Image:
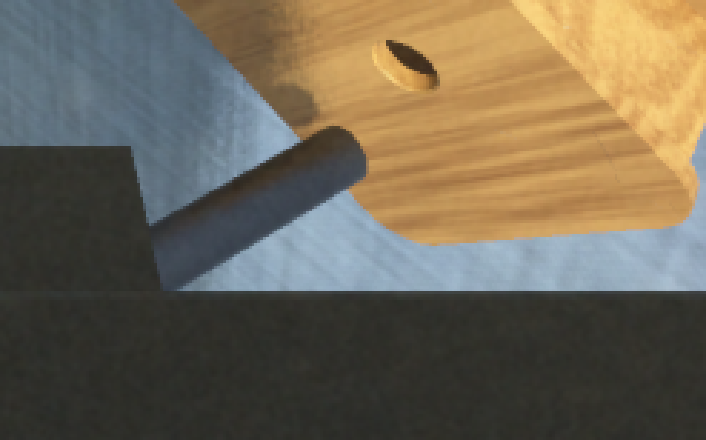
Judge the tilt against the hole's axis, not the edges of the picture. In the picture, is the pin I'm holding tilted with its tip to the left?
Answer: No

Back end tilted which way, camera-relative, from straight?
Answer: Toward the camera.

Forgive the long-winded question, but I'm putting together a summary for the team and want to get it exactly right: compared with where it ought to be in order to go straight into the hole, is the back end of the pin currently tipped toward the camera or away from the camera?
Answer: Toward

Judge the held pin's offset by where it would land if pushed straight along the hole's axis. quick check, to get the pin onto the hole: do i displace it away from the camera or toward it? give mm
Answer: toward the camera, 1 mm

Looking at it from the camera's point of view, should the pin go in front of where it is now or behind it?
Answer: front

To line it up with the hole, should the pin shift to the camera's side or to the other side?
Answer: the camera's side
